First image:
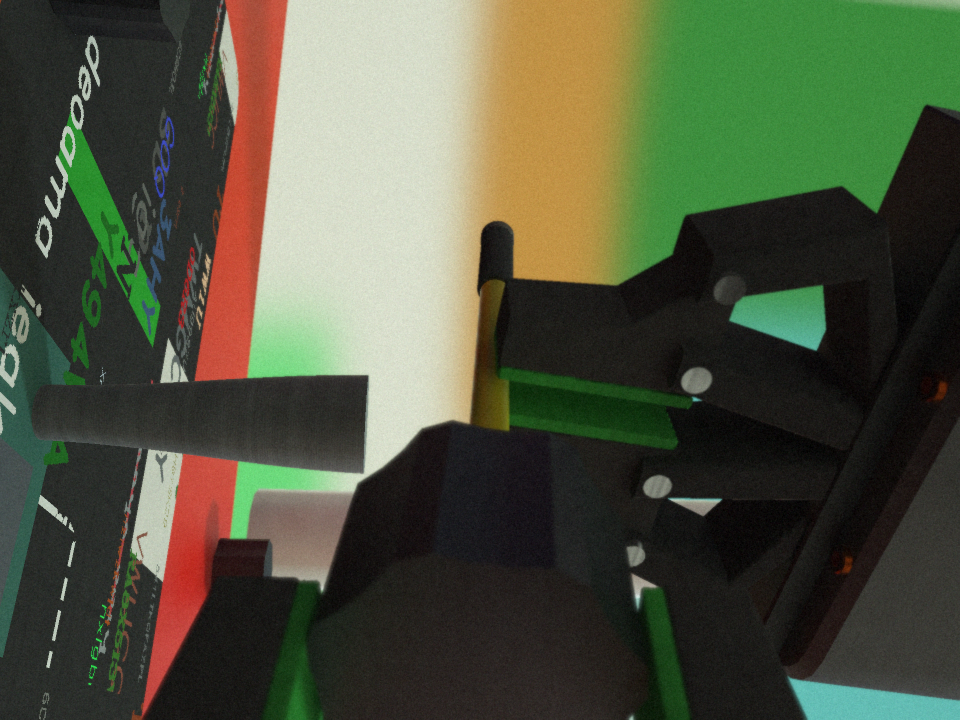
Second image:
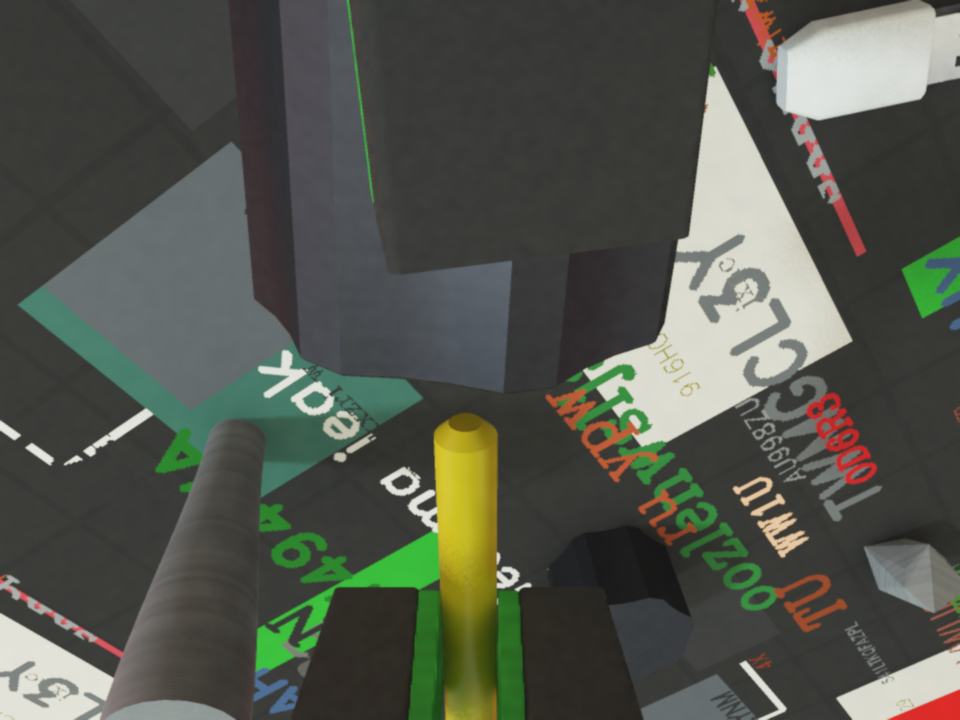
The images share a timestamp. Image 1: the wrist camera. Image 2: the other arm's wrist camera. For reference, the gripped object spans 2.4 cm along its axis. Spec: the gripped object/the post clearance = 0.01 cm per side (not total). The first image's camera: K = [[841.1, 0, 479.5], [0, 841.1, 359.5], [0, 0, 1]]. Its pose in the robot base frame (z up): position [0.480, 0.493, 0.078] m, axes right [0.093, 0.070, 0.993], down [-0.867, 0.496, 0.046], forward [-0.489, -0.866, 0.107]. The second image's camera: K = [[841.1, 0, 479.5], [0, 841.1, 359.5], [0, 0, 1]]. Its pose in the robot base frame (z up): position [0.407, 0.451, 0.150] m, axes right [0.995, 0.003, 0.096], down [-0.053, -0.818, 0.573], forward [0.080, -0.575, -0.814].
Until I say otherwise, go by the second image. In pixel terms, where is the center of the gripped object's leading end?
[461, 295]
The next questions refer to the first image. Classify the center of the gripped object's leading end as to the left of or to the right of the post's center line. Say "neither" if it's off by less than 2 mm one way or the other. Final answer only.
neither
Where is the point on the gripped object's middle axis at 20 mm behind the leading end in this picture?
[475, 660]
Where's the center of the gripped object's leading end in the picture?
[484, 535]
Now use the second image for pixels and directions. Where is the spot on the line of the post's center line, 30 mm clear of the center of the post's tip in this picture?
[458, 78]
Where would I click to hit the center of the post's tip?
[465, 422]
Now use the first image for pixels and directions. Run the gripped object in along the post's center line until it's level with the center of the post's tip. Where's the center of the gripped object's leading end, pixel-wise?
[486, 472]
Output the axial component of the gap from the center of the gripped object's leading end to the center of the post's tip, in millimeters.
12.6 mm
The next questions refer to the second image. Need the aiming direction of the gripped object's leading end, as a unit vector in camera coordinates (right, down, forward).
[-0.05, 0.88, 0.47]
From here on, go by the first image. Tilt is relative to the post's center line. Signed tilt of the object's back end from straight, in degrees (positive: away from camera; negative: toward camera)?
-3°
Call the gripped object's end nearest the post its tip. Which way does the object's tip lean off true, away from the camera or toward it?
Away
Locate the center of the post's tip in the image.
[486, 472]
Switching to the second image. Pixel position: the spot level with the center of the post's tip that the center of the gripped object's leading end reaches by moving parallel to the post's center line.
[463, 422]
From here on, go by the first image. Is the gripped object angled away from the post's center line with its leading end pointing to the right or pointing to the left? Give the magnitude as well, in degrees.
right, 1°
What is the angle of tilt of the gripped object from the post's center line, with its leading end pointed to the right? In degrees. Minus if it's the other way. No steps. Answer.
1
